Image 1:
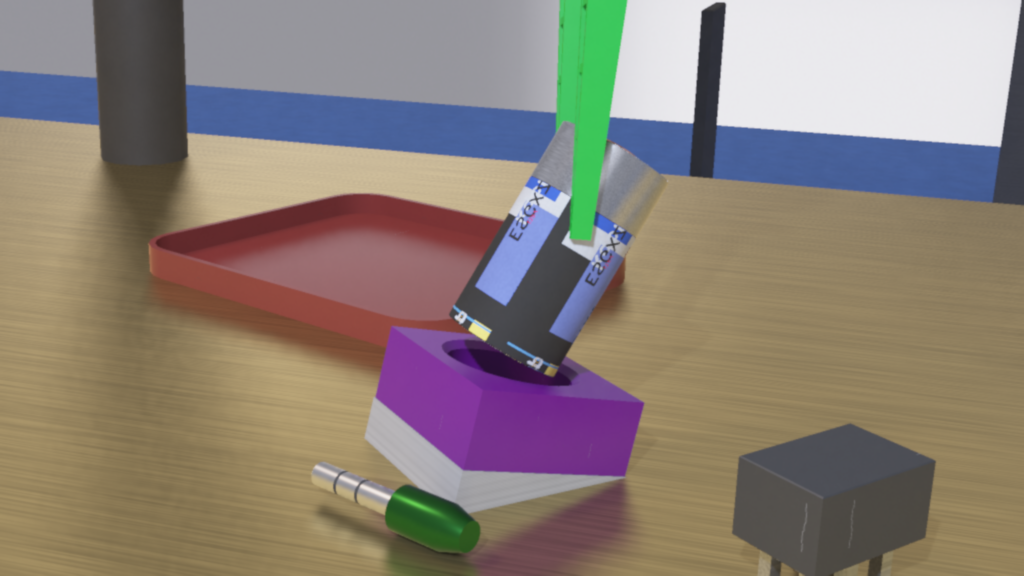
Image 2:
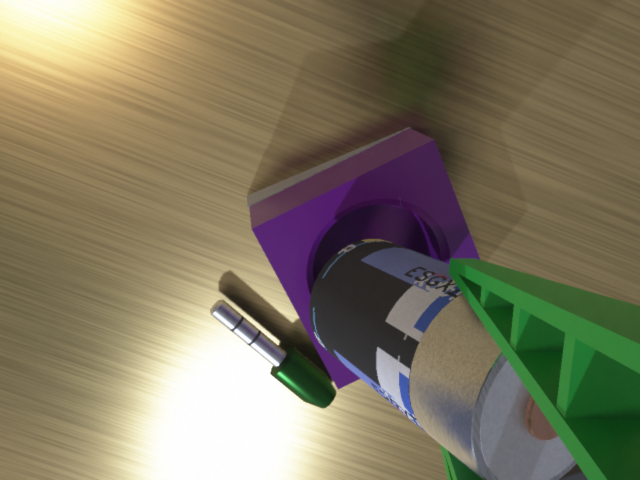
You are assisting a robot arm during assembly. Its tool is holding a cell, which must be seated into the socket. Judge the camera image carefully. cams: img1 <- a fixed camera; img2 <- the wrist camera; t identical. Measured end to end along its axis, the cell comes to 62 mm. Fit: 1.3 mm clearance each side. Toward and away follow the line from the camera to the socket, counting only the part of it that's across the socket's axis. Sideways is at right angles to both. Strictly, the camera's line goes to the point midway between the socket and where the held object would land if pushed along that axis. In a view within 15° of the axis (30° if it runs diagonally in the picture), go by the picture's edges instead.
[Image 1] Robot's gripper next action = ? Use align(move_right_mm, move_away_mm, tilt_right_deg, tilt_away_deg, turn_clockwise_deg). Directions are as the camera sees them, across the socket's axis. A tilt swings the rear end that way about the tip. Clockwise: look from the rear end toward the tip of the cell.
align(3.9, 6.8, -17, -8, 0)
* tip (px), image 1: x=500, y=346
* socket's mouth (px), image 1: x=511, y=362
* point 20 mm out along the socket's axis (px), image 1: x=528, y=292
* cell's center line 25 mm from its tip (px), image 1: x=547, y=266
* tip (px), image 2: x=365, y=300
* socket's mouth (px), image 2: x=379, y=270
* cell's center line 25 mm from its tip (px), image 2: x=422, y=332
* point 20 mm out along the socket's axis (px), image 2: x=400, y=301
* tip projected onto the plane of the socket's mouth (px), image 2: x=361, y=292
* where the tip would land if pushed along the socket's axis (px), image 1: x=496, y=364
